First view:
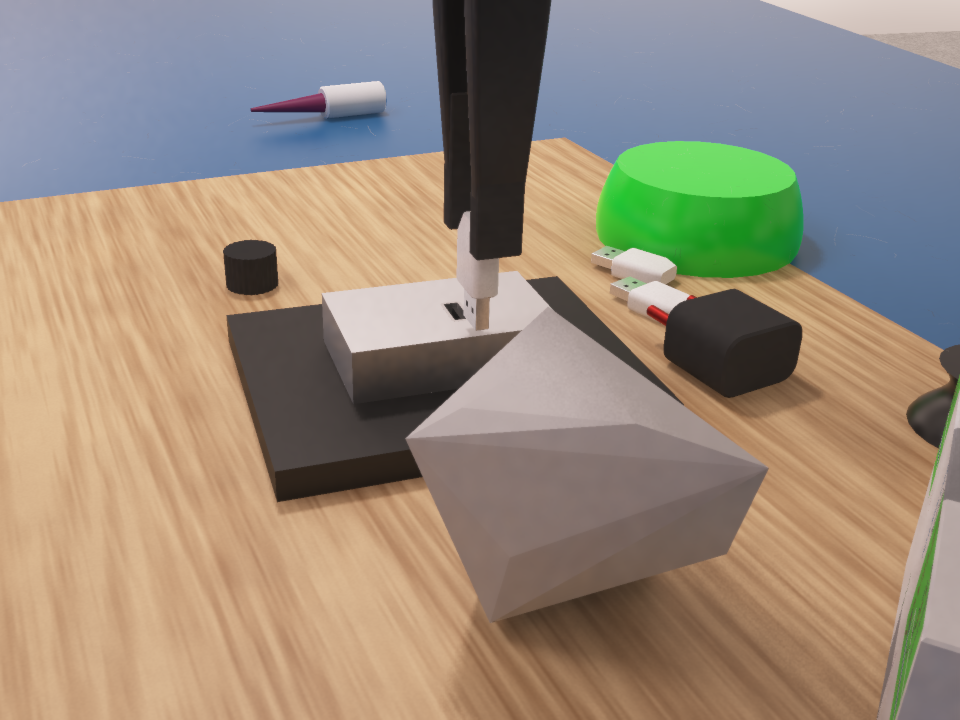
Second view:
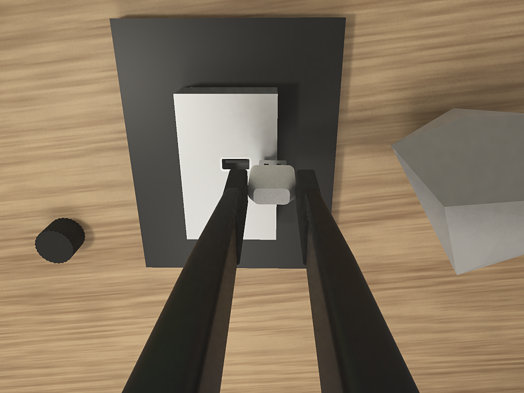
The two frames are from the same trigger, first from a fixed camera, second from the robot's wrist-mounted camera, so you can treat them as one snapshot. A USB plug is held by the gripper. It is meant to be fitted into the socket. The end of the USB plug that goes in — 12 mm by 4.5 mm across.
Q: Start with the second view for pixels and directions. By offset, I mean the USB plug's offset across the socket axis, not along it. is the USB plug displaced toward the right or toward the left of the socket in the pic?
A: toward the right
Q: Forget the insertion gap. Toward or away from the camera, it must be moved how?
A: Away from the camera
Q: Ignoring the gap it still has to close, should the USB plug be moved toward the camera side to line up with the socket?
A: No
